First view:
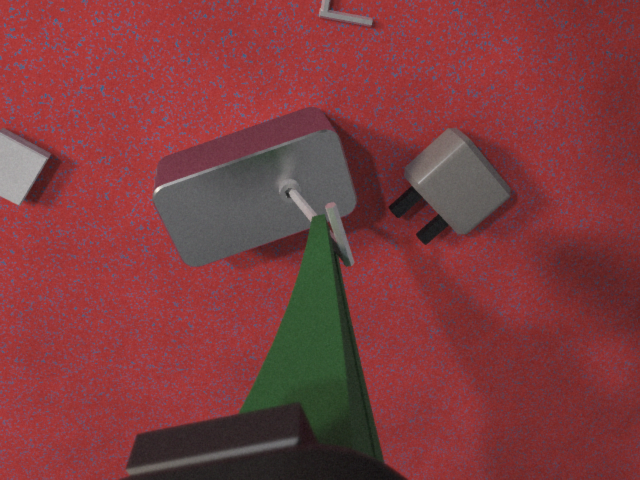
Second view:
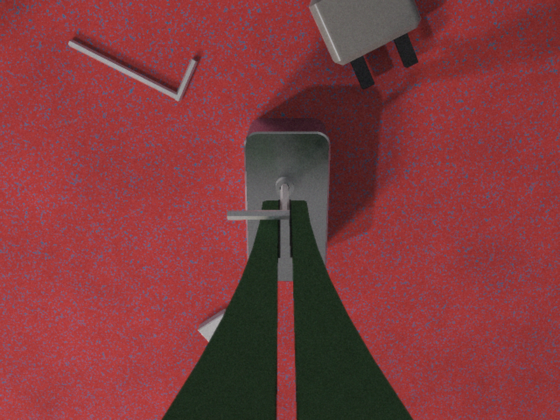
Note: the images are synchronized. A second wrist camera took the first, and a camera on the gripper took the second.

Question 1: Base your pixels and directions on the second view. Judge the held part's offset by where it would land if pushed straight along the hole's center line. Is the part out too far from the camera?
No
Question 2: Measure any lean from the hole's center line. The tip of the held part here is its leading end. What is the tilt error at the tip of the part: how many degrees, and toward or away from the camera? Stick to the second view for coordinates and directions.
9.2° away from the camera
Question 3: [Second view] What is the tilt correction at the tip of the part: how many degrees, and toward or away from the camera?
9.2° toward the camera
